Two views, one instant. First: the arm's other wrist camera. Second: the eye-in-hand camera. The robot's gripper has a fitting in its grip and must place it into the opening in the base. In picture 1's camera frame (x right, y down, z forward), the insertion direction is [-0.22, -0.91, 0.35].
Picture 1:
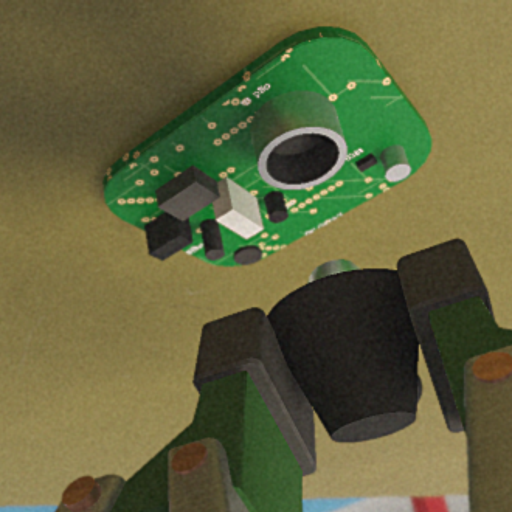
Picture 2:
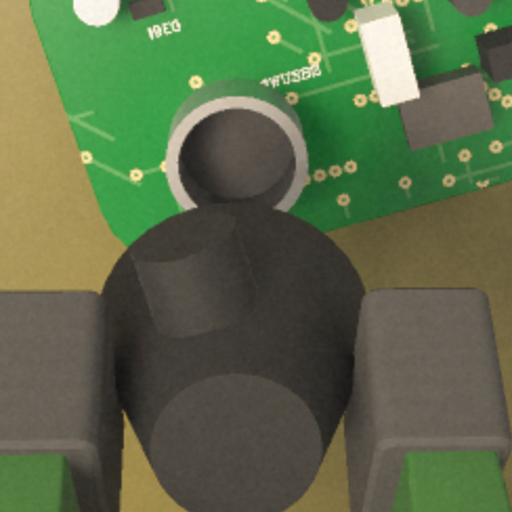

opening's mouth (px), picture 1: (302, 160)
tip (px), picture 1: (332, 272)
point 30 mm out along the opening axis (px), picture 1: (337, 293)
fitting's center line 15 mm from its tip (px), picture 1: (353, 349)
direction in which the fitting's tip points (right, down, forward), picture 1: [-0.21, -0.91, 0.35]
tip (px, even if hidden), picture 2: (232, 297)
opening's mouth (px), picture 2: (236, 164)
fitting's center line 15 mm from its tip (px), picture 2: (234, 367)
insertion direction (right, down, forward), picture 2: [0.00, -0.31, 0.95]
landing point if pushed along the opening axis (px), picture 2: (230, 201)
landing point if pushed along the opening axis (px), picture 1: (299, 143)
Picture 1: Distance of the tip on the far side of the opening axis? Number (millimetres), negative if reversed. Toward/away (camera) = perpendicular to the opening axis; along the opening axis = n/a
-5
